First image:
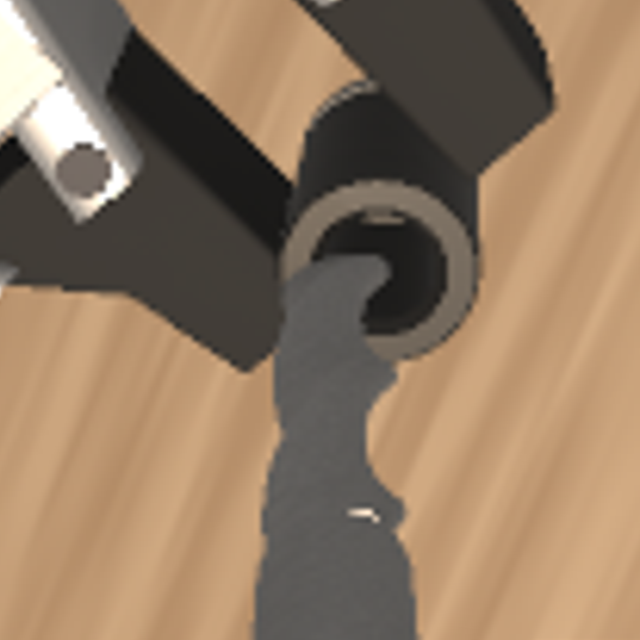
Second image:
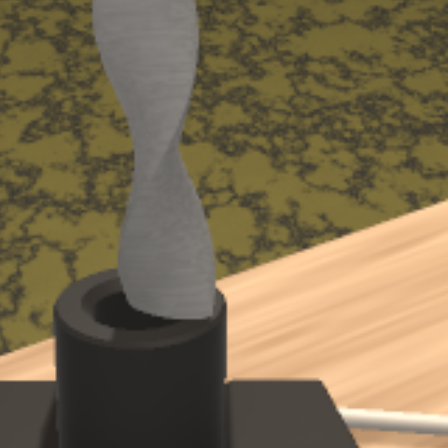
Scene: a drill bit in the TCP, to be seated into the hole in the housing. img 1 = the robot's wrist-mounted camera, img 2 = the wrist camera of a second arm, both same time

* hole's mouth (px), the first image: [379, 272]
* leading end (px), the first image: [335, 280]
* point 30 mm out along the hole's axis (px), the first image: [362, 446]
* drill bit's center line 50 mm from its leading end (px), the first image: [335, 579]
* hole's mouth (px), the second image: [140, 300]
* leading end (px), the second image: [170, 306]
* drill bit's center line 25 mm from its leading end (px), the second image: [146, 32]
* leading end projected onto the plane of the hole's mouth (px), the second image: [170, 310]
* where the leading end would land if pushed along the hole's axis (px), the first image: [335, 277]
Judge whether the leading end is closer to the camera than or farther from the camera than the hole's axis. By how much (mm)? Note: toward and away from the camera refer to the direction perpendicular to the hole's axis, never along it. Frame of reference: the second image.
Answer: closer, 2 mm
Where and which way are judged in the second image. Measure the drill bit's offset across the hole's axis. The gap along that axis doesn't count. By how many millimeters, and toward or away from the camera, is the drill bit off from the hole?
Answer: 2 mm toward the camera.
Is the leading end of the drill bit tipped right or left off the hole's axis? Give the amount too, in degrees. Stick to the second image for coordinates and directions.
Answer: right, 4 deg
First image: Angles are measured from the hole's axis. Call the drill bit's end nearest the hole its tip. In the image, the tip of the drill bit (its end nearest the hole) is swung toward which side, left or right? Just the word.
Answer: left
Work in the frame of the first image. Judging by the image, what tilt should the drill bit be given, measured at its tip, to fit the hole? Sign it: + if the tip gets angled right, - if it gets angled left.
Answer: 3°
